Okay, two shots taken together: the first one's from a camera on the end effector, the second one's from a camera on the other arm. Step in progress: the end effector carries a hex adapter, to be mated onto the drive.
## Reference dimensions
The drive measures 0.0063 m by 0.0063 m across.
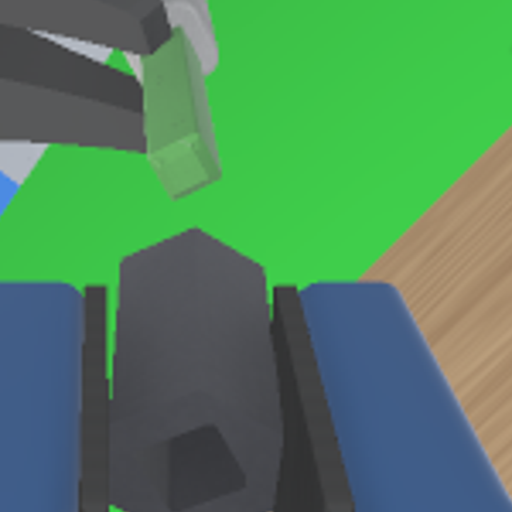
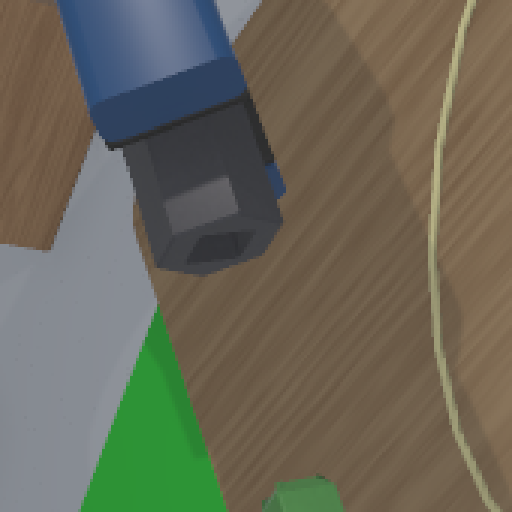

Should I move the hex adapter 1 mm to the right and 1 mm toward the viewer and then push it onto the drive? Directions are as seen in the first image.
Not yet. Tilt the hex adapter's tail end 3 degrees to the right, pivoting on its leading end. Then make that move, and push it straight on.
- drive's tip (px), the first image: (185, 172)
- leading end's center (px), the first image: (189, 295)
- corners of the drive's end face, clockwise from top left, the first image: (153, 163), (196, 142), (217, 181), (175, 201)
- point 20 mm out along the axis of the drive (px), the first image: (197, 262)
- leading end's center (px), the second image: (220, 247)
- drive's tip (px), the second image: (292, 487)
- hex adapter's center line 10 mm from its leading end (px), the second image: (194, 163)
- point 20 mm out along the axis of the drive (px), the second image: (227, 292)
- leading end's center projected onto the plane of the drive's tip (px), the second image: (299, 481)
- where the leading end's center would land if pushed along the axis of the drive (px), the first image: (175, 180)
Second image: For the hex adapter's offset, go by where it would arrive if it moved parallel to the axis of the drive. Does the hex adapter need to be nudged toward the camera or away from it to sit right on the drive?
Away from it
